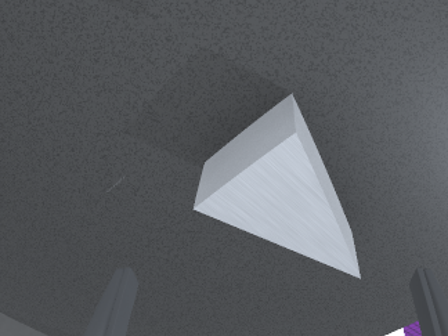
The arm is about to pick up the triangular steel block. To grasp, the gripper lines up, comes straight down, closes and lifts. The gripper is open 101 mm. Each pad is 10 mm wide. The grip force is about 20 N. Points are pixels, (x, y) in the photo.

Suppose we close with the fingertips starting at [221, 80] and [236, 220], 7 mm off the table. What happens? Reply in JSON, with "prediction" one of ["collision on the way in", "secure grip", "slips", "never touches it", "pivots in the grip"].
{"prediction": "slips"}
